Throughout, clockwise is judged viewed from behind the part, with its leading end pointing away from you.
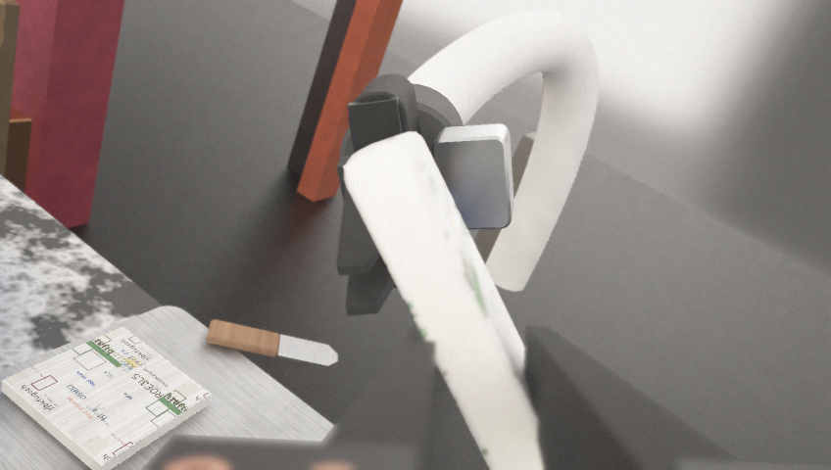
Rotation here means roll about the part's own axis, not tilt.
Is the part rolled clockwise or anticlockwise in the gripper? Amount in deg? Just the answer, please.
28° anticlockwise
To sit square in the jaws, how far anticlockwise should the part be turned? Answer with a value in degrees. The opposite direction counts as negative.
-28
